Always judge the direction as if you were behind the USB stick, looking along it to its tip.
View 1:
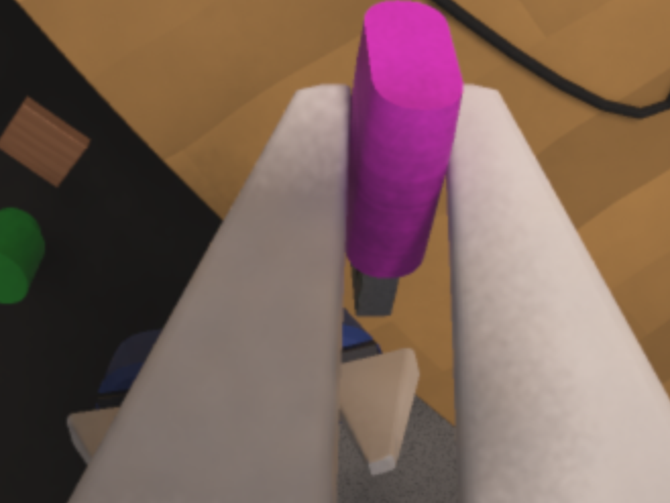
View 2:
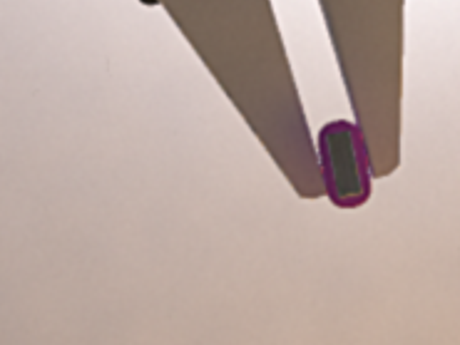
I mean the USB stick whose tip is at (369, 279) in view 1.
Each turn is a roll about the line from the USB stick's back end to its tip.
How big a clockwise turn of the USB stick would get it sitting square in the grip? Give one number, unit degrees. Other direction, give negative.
6

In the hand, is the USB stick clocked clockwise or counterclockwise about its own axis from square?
Counterclockwise

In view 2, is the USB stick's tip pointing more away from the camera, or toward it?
Toward
